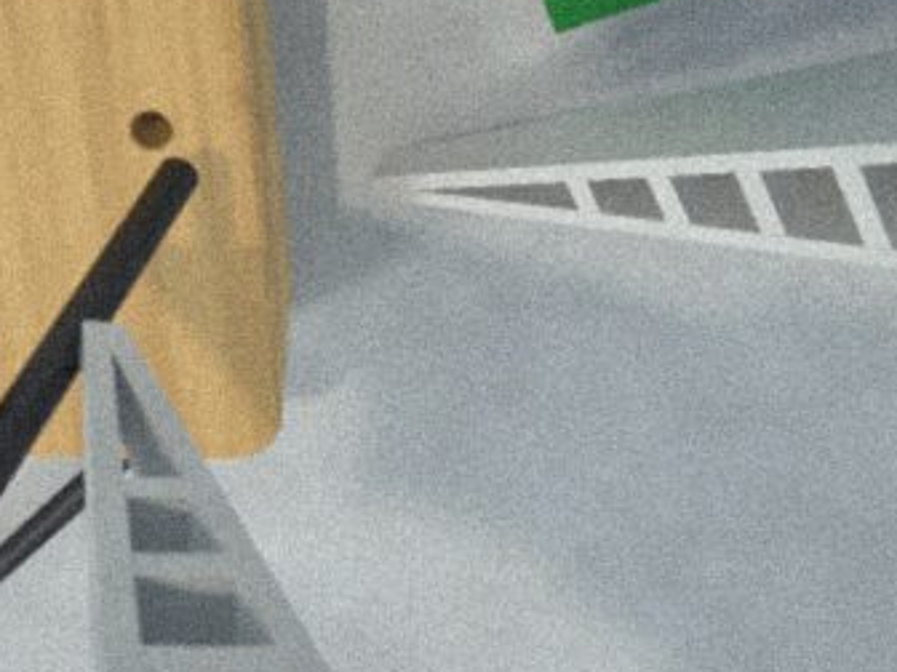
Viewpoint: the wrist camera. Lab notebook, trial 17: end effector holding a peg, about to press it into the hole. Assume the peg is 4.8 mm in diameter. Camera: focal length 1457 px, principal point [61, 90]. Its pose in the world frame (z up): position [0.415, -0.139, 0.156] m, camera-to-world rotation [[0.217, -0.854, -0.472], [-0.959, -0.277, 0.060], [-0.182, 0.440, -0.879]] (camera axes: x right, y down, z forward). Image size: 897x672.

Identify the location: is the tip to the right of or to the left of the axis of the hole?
right
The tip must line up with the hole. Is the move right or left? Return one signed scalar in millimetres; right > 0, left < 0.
-4
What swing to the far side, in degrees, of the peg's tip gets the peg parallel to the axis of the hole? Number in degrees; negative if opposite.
10
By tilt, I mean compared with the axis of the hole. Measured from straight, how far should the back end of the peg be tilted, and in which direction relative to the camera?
10°, toward the camera
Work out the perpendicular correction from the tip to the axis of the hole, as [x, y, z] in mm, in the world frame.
[-0.4, 4.4, 0.0]
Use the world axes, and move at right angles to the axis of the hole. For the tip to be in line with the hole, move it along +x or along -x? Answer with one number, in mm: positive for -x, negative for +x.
0
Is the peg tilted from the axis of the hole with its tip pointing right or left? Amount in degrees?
right, 13°
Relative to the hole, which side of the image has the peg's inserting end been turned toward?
Right
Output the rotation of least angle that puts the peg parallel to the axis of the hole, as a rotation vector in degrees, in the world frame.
[13, 10, 0]
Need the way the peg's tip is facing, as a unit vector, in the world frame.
[0.18, -0.22, -0.96]
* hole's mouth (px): [151, 131]
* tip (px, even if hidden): [180, 172]
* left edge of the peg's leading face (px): [164, 165]
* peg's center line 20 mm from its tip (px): [109, 280]
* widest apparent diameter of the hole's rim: 43 px
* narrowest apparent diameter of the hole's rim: 38 px
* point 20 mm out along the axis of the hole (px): [127, 219]
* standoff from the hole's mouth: 8 mm
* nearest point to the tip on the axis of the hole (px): [142, 164]
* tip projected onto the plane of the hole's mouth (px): [188, 138]
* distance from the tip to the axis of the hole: 4 mm
